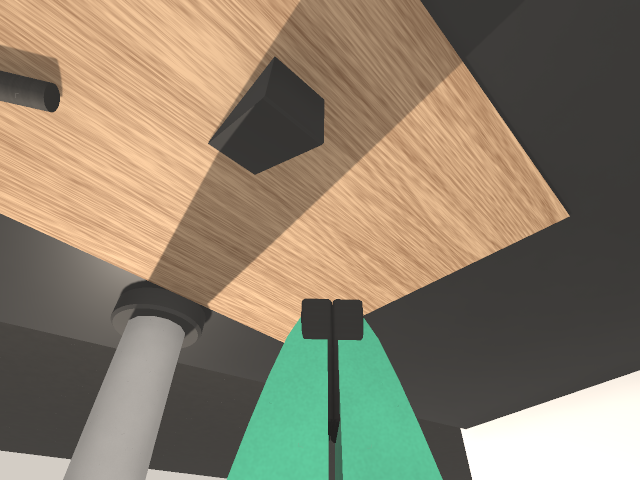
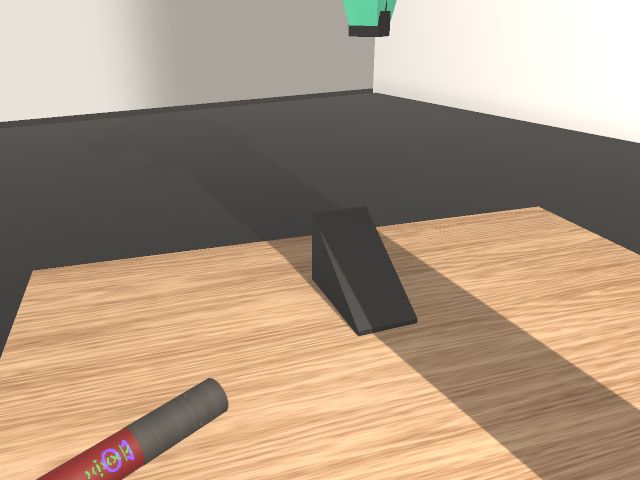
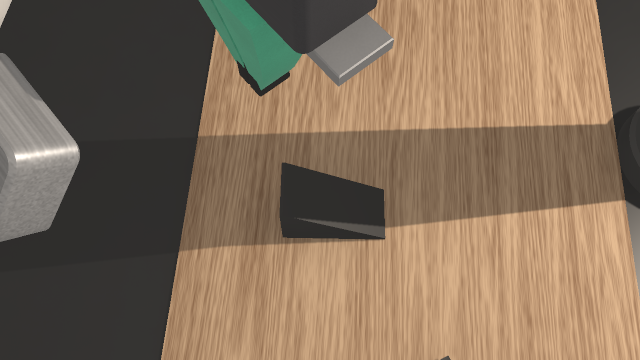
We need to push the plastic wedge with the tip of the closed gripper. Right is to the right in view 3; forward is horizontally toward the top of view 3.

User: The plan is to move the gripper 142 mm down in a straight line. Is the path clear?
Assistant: No
